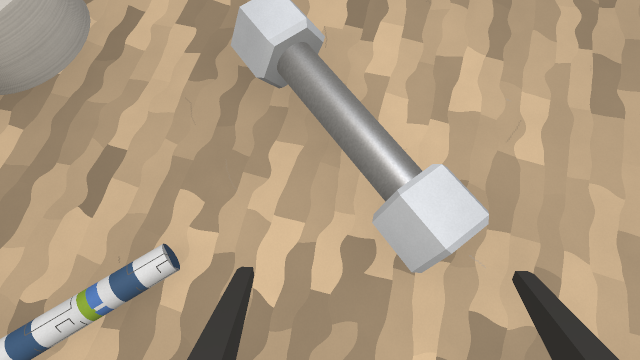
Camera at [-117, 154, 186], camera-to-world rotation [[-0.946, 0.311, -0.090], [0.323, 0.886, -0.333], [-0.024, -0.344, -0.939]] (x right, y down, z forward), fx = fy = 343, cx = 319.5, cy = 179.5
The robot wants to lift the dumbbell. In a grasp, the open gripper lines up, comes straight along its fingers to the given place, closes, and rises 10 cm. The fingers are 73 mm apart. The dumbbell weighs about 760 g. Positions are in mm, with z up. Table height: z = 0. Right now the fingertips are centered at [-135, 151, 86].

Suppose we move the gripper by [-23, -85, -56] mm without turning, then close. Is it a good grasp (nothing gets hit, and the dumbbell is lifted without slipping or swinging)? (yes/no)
no
